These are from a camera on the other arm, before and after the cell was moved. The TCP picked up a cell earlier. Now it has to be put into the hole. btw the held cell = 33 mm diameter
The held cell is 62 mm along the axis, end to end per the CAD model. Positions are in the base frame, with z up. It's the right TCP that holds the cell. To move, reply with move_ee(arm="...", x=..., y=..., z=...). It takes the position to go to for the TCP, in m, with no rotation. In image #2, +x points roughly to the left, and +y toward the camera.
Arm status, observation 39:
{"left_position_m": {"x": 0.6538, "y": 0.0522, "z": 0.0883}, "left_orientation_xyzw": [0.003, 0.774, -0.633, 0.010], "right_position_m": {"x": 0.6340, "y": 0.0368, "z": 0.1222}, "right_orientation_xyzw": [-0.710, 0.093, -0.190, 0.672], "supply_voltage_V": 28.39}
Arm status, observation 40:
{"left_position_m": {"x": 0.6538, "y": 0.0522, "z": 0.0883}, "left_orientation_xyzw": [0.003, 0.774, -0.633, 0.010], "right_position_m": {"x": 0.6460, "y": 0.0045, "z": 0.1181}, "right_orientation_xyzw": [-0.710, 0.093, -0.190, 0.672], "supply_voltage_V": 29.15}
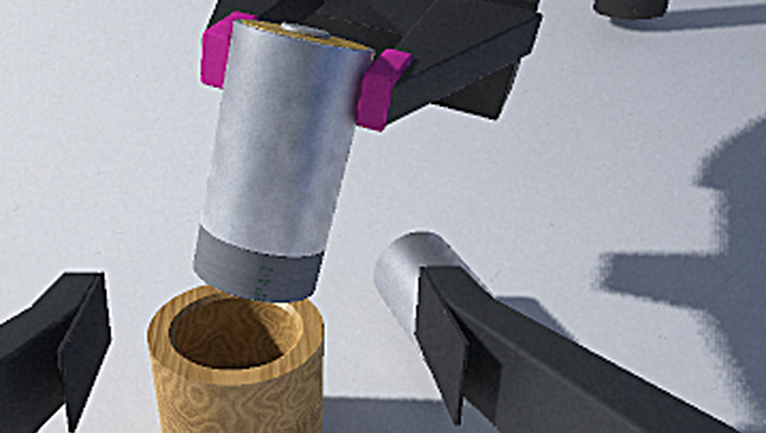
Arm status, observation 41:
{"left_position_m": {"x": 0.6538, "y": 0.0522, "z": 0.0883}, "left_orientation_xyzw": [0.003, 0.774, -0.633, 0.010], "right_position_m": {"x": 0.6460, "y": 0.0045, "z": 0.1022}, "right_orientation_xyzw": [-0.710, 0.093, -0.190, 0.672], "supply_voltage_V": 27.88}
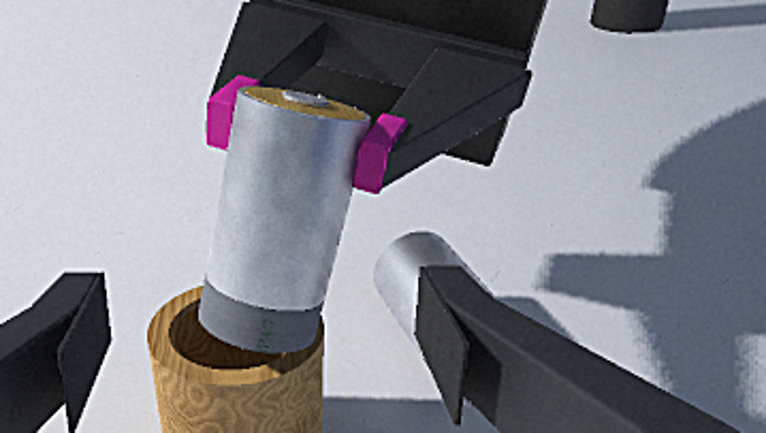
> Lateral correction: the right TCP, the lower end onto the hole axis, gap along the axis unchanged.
move_ee(arm="right", x=0.6523, y=-0.0023, z=0.1022)
